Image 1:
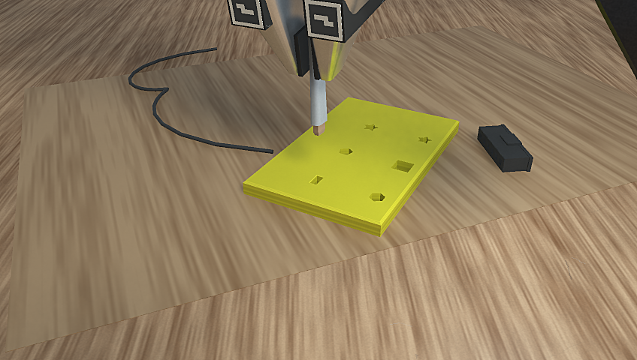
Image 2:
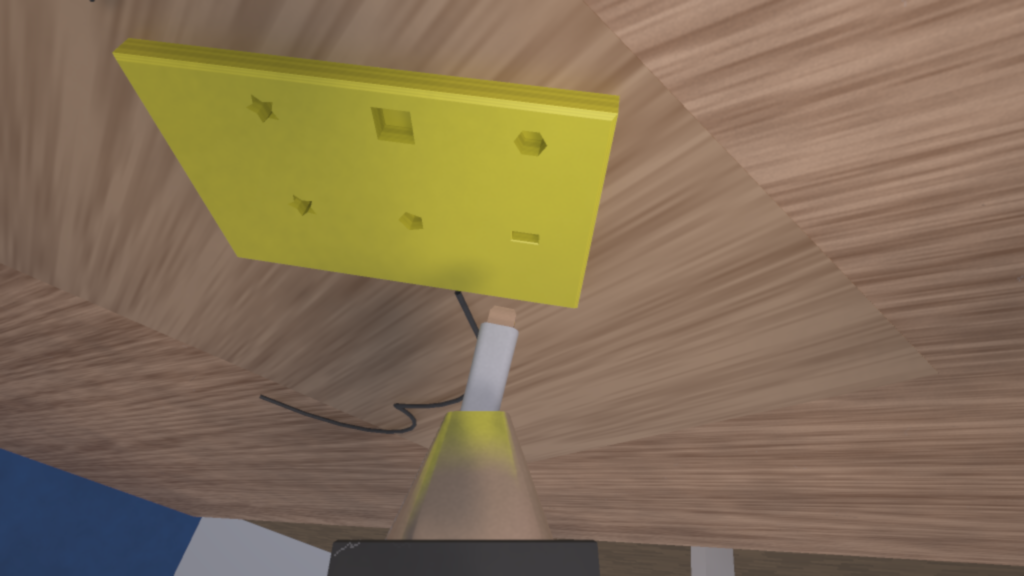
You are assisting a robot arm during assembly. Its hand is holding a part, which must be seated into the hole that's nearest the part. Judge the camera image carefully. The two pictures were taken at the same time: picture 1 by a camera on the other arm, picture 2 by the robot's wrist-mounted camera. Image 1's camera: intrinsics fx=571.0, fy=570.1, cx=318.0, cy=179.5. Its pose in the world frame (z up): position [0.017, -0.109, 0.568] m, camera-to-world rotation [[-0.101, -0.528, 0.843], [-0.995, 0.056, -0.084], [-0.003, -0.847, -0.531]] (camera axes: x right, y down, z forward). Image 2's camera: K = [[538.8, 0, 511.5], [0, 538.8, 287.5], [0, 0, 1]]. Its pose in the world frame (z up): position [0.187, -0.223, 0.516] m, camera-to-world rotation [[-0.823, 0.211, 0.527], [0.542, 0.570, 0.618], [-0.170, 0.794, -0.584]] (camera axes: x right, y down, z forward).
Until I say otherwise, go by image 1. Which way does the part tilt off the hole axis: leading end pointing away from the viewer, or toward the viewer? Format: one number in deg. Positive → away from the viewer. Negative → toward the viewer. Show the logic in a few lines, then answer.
If it were straight, the part would be seen about 63° from end-on
It's seen about 65° from end-on
Its tail end leans 65 - 63 = 2° away from the viewer, so its leading end points toward the viewer
Answer: -2
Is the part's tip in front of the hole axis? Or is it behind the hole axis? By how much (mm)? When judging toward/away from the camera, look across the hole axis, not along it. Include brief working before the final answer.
Image 1: leading end at (319, 133), hole at (316, 179)
Image 2: leading end at (504, 309), hole at (524, 237)
Let g be the gap along the axis, d the offset away from image 1's camera, and s the offset to the right in image 1
s ≈ 1.5 mm
In image 1 it looks 22.5 mm out along the axis: 0.85 g + 0.53 d = 22.5
In image 2 it looks -1.4 mm across the axis (right is positive): -0.82 d - 0.57 s = -1.4
Solving: g = 26.1 mm, d = 0.7 mm
Answer: 0.7 mm behind
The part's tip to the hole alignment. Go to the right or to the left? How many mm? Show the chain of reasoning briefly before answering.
Leading end at (319, 133), hole at (316, 179)
Gap along the axis ≈ 26.2 mm
Pushed straight in, it lands at (319, 179)
Its miss has a component of 3.0 px to the right
Scale that way ≈ 1.96 px/mm
Offset = 3.0 / 1.96 = 1.5 mm
Answer: 1.5 mm left
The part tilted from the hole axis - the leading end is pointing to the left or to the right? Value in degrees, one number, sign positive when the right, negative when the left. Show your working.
Leading end at (319, 133)
20 mm back along its center line: (318, 94)
If it were straight, that would be at (319, 95)
The difference has a component of 1.2 px to the left
At about 2.13 px/mm, that's 1.2 / 2.13 = 0.6 mm
Its tail end leans asin(0.6 / 20) = 2° that way, so its leading end points to the right
Answer: 2
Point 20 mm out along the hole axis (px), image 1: (316, 145)
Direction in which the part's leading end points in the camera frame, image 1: [0.03, 0.87, 0.49]
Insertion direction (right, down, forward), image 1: [0.00, 0.85, 0.53]
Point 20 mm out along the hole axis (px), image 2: (513, 293)
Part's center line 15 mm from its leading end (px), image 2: (491, 361)
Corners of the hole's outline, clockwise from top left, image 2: (511, 231), (538, 235), (537, 244), (511, 240)
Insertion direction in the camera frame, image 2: [0.17, -0.79, 0.58]
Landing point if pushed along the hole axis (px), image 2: (520, 234)
